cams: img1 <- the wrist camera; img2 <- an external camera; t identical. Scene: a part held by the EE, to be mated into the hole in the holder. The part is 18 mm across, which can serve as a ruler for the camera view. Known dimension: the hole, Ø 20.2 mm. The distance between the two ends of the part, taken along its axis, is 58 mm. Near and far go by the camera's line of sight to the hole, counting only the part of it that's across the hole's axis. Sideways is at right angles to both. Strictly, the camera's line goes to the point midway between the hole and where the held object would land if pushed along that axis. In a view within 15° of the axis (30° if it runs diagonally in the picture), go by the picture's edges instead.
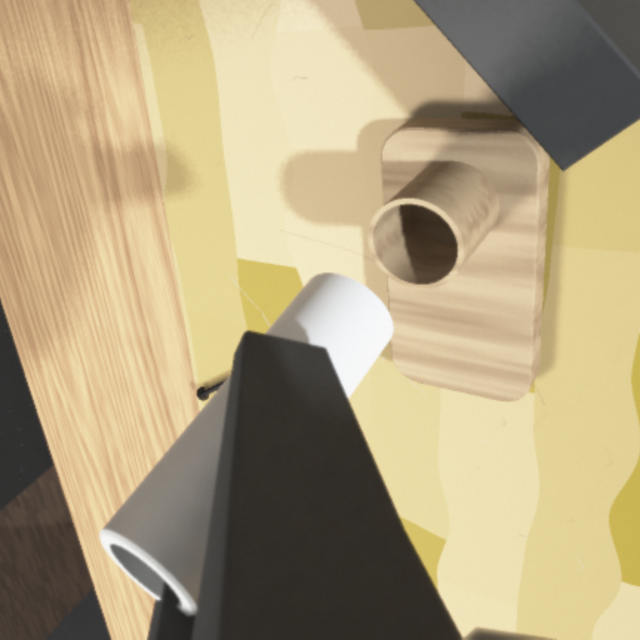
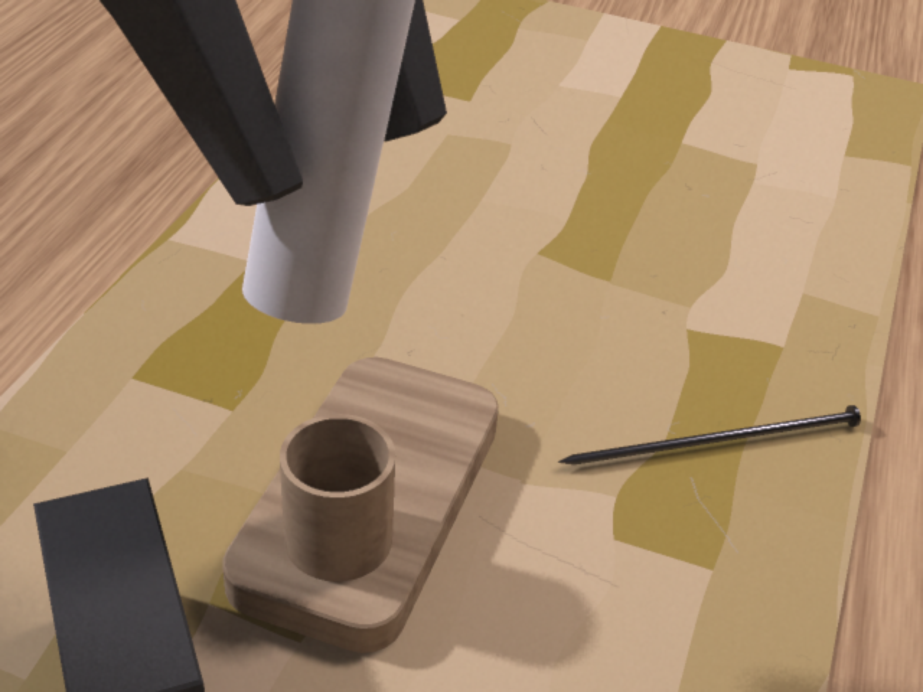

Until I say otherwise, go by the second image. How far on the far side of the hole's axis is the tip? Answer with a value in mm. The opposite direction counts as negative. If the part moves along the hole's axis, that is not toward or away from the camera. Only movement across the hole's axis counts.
-3.9
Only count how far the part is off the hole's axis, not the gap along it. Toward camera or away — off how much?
3.9 mm toward the camera.
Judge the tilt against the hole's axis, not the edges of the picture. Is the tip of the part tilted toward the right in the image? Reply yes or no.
no
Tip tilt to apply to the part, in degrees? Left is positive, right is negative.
-11°
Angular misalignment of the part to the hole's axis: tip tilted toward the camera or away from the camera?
toward
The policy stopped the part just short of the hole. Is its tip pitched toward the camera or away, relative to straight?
Its tip is pitched toward the camera.
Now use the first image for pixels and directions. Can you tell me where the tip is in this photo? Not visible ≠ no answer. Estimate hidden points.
(347, 311)
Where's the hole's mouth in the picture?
(414, 245)
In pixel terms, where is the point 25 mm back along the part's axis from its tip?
(272, 409)
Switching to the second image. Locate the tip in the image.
(295, 296)
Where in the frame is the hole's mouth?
(337, 454)
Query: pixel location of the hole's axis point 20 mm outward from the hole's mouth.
(337, 379)
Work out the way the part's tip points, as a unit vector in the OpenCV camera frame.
[-0.24, 0.85, 0.47]
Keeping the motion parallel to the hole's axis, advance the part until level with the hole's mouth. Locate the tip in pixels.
(301, 470)
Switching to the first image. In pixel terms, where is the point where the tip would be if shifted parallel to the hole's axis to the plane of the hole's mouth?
(433, 220)
